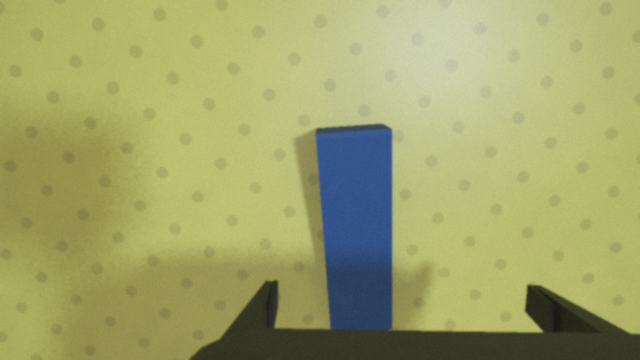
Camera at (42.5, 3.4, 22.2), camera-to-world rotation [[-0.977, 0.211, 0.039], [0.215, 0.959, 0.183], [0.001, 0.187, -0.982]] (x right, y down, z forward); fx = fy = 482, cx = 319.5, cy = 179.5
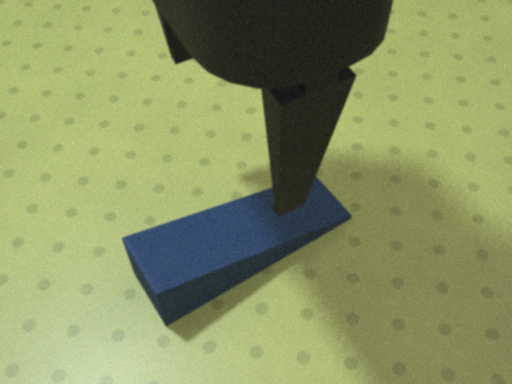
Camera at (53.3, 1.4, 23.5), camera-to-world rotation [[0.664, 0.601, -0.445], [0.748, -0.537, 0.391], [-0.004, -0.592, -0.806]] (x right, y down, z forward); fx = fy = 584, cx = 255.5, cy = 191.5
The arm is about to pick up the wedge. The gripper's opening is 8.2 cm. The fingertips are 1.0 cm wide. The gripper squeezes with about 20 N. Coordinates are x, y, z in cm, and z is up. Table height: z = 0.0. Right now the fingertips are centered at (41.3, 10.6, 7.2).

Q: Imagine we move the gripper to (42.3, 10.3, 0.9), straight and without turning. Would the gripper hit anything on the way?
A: No.

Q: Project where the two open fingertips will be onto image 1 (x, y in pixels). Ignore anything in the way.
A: (266, 234) and (444, 237)

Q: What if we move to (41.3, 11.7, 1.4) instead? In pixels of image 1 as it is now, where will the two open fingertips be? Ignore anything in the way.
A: (294, 262) and (475, 265)

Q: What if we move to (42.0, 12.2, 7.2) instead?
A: (270, 340) and (512, 344)
